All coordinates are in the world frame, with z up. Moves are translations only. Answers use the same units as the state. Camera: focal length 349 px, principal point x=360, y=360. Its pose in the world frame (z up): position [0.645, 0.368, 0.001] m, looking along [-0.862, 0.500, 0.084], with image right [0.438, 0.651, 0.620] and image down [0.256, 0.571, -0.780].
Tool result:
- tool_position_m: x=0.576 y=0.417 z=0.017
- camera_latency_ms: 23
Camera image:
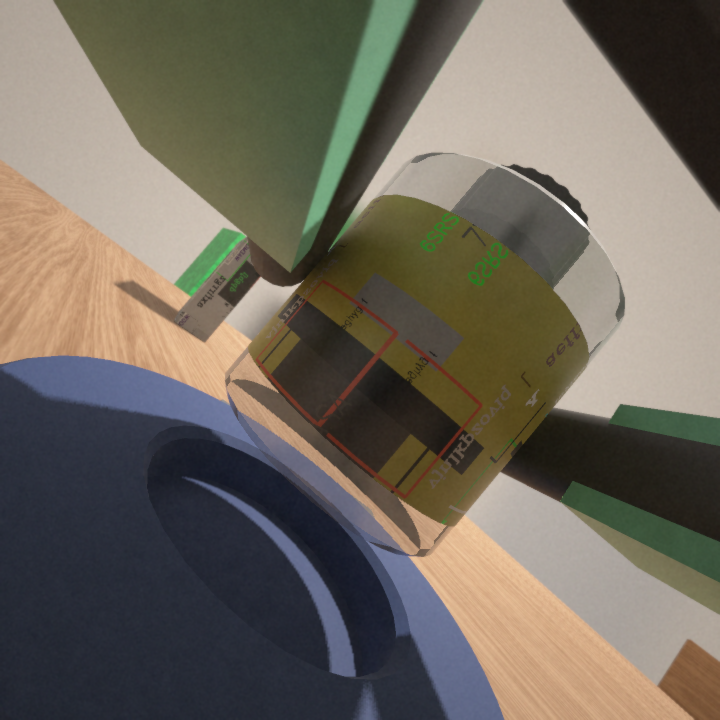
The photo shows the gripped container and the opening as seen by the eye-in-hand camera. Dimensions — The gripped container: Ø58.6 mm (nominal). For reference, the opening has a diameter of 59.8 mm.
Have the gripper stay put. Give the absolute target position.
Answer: x=0.576 y=0.417 z=0.017

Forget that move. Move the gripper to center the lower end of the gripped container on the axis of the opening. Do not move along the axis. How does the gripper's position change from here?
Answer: x=0.005 y=-0.001 z=0.000
